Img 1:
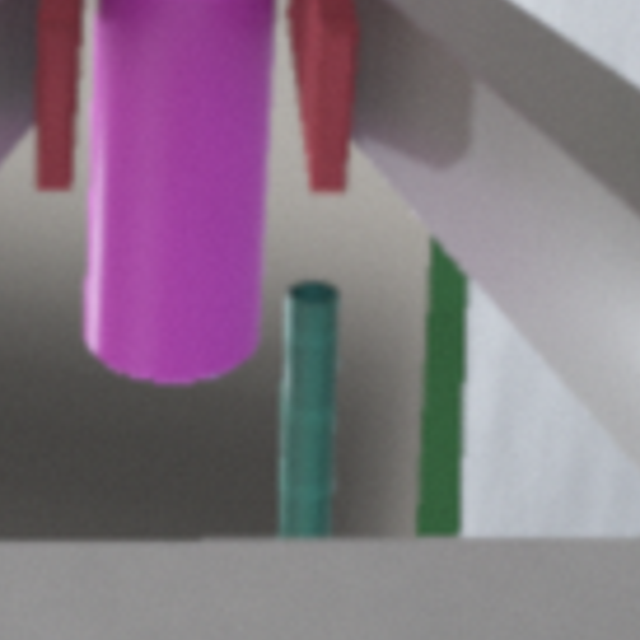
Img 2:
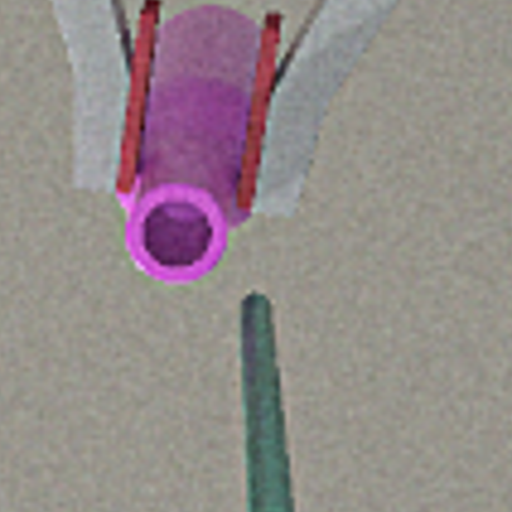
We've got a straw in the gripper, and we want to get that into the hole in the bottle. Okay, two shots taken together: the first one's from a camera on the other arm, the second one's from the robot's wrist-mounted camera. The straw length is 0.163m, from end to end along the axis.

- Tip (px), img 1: (313, 292)
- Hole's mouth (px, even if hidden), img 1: (173, 337)
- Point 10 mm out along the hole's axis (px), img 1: (168, 447)
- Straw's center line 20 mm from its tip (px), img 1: (306, 502)
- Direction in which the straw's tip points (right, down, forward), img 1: [0.04, -0.96, -0.28]
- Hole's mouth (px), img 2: (176, 233)
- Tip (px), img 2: (255, 309)
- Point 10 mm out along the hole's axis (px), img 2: (173, 251)
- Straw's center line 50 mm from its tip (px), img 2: (263, 413)
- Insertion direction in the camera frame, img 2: [0.15, -0.33, 0.93]
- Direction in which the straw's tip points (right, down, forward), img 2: [0.12, -0.31, 0.94]
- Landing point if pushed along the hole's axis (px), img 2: (255, 308)
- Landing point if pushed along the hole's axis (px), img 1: (314, 284)
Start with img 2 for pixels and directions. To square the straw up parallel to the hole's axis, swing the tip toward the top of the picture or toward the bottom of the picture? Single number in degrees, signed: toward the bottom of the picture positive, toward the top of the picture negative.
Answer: -1
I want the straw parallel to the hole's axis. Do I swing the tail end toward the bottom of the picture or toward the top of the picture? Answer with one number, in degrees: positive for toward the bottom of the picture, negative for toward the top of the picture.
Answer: +1
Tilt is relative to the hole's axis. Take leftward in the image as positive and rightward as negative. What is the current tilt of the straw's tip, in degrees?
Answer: 2°
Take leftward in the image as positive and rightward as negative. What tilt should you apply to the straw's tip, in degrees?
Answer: -2°
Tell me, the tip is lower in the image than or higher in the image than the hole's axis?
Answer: Lower
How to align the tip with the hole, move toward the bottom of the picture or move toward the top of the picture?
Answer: Up
